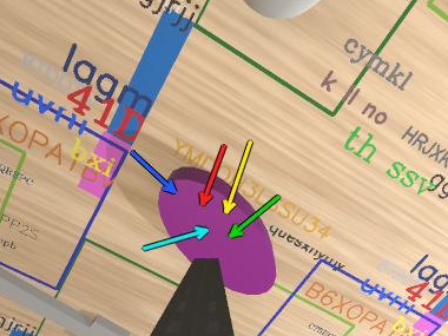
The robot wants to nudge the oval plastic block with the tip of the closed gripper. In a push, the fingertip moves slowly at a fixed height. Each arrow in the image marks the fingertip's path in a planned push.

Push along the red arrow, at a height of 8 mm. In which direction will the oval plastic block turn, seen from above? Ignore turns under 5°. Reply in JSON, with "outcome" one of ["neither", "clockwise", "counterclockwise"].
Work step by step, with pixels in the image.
The push goes from (224, 146) to (202, 203).
In the image, it goes mostly down.
The center of mass is at (220, 231). Projected to the push's height, it's at (221, 226).
The push's line passes left of the center of mass.
Pushing down, left of the center of mass, turns it counterclockwise.
Answer: {"outcome": "counterclockwise"}
